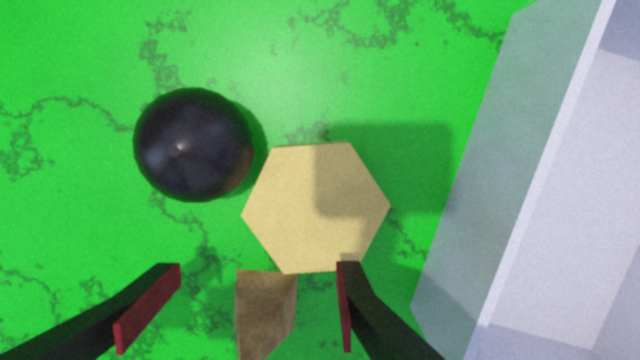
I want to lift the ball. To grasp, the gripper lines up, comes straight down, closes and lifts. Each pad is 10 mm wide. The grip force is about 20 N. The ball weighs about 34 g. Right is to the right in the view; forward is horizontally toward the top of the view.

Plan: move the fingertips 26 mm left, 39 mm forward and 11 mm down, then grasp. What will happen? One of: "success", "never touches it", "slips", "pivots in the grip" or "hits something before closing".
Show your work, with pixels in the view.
Open fingertips: (121, 172) and (271, 171)
Their height above the table: 28 mm
Way in: clear.
The fingers overlap it by 19 mm from their tips.
Width at the pads: 44 mm
Once gripped, the pads press on it about 20° from head-on.
Weight: about 34 g
Center of mass: (196, 146), 10 mm horizontally from the middle of where it's gripped
The pads can hold that.
Answer: success

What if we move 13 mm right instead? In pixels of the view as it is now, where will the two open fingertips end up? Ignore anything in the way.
(214, 273) and (369, 272)

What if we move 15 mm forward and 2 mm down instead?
(180, 236) and (335, 234)
